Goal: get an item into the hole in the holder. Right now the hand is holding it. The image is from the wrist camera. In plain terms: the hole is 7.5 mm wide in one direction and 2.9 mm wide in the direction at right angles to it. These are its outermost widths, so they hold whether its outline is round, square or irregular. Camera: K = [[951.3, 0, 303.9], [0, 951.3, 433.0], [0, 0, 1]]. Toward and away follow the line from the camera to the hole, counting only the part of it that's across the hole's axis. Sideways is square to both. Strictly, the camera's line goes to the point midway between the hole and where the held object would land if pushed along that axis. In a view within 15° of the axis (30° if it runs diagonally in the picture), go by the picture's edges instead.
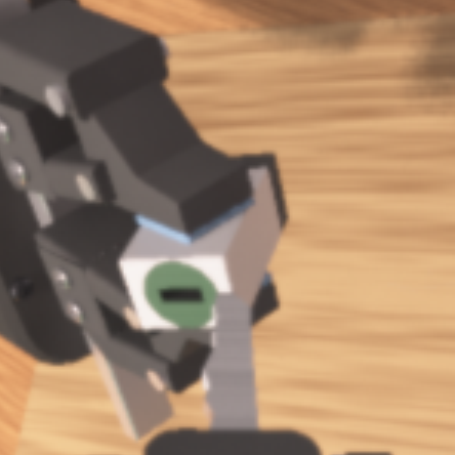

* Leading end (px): (224, 299)
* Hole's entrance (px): (181, 295)
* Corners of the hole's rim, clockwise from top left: (157, 288), (200, 286), (205, 301), (162, 303)
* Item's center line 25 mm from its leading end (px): (230, 420)
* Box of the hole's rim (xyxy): [157, 286, 205, 303]
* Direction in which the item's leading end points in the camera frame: [-0.09, -0.74, 0.67]
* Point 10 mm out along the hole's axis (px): (162, 332)
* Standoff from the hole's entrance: 8 mm
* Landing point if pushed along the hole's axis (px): (237, 270)
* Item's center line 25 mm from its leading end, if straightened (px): (174, 408)
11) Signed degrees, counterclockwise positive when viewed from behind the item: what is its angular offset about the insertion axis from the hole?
-17
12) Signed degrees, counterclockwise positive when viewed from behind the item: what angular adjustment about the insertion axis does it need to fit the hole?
+17
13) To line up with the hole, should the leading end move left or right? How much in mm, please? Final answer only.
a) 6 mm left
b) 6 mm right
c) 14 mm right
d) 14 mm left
a
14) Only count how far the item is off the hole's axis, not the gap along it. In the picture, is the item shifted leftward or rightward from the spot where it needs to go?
It's shifted rightward.
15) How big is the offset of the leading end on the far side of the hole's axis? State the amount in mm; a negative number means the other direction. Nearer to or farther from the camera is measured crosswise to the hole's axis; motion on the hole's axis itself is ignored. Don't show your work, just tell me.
-10
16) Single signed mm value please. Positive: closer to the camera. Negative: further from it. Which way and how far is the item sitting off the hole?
10
